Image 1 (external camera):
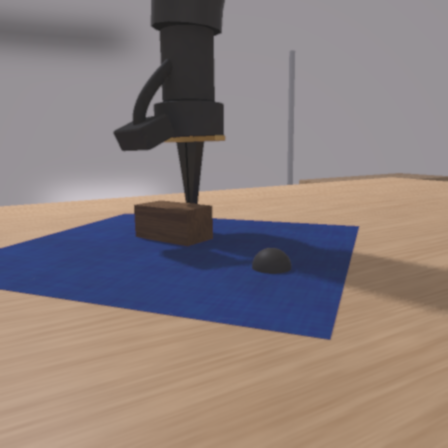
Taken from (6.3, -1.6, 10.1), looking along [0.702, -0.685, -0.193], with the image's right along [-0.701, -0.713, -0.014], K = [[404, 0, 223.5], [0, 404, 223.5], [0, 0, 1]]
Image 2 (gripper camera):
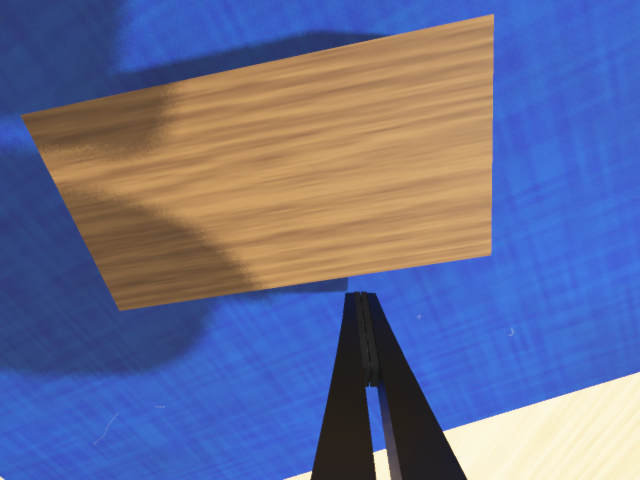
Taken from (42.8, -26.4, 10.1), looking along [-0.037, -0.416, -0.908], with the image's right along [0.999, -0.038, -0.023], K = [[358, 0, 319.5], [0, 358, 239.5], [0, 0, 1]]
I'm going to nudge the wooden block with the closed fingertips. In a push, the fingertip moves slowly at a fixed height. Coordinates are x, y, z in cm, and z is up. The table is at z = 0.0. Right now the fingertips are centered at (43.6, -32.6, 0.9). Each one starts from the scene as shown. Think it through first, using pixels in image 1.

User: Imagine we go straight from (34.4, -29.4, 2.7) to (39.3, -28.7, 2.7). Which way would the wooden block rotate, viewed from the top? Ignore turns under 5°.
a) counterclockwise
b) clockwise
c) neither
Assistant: Center of mass: (173, 221)
Path: (226, 220) to (189, 215)
The line of the push goes through the center of mass.
That leaves almost no lever to turn it.
Answer: c

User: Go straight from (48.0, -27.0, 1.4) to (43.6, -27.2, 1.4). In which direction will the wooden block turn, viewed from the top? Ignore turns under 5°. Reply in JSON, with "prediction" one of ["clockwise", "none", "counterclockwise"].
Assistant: Center of mass: (173, 221)
Path: (132, 220) to (155, 224)
Looking along the push, its line passes 1.0 cm right of the center of mass.
Pushing on the right turns it counterclockwise.
Answer: {"prediction": "counterclockwise"}

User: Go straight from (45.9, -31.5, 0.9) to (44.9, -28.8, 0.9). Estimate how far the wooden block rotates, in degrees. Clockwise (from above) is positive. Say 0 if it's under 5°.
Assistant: Center of mass: (173, 221)
Path: (172, 221) to (160, 225)
Looking along the push, its line passes 2.8 cm right of the center of mass.
Pushing on the right turns it counterclockwise.
Answer: -17

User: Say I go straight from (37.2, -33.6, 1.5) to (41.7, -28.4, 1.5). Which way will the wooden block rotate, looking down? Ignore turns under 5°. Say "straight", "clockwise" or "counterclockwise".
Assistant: Center of mass: (173, 221)
Path: (235, 222) to (173, 224)
Looking along the push, its line passes 0.1 cm right of the center of mass.
The fingertip meets that side 50° from head-on, so it slides along it, and the force ends up left of the center of mass.
That turns it clockwise.
Answer: clockwise

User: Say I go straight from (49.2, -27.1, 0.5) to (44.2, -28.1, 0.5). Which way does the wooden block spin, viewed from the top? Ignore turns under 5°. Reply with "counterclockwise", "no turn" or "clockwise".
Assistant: Center of mass: (173, 221)
Path: (128, 226) to (158, 230)
Looking along the push, its line passes 0.3 cm left of the center of mass.
That leaves almost no lever to turn it.
Answer: no turn

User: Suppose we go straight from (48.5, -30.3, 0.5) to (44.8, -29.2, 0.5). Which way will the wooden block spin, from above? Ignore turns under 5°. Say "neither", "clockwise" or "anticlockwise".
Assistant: Center of mass: (173, 221)
Path: (153, 222) to (164, 228)
The line of the push goes through the center of mass.
That leaves almost no lever to turn it.
Answer: neither

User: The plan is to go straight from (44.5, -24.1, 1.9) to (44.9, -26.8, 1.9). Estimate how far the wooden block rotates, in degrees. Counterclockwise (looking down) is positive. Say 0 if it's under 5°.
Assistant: Center of mass: (173, 221)
Path: (126, 222) to (144, 218)
Looking along the push, its line passes 3.4 cm left of the center of mass.
Pushing on the left turns it clockwise.
Answer: -15
